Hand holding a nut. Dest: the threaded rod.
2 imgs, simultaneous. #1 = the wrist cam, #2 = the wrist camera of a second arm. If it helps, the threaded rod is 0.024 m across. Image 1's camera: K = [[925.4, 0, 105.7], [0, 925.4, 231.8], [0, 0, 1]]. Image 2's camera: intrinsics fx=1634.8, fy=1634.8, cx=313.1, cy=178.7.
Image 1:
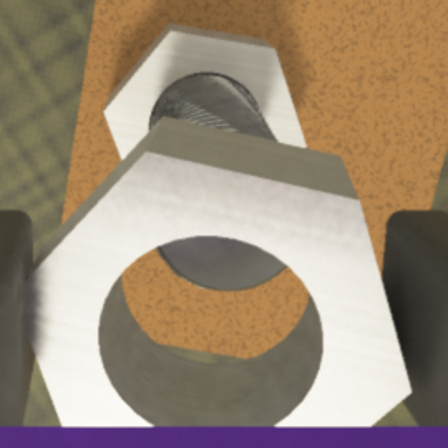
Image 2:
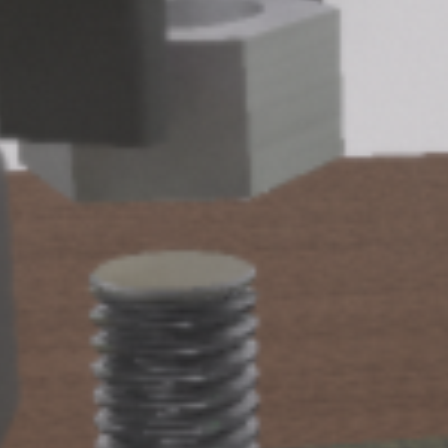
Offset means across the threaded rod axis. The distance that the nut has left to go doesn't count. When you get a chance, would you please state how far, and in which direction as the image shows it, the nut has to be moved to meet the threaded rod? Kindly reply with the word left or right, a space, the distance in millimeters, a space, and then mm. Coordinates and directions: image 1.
right 3.8 mm

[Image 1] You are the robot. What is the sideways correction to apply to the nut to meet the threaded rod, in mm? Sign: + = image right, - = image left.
+3.8 mm

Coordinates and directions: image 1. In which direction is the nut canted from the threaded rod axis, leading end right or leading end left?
Right

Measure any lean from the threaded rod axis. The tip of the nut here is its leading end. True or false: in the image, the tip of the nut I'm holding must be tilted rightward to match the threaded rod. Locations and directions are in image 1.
False

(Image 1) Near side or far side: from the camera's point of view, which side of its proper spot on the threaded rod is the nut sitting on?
Far side

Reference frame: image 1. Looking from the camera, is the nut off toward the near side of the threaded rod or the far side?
Far side
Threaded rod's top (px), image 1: (230, 219)
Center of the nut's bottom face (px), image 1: (215, 277)
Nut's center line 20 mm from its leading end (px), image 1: (208, 341)
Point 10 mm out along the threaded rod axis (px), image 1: (236, 240)
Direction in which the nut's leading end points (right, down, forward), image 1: [0.15, -0.30, 0.94]
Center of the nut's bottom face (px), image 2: (181, 160)
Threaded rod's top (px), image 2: (173, 269)
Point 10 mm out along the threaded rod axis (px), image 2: (171, 199)
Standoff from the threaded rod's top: 16.2 mm
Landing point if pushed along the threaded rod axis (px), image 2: (184, 276)
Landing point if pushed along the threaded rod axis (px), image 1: (208, 239)
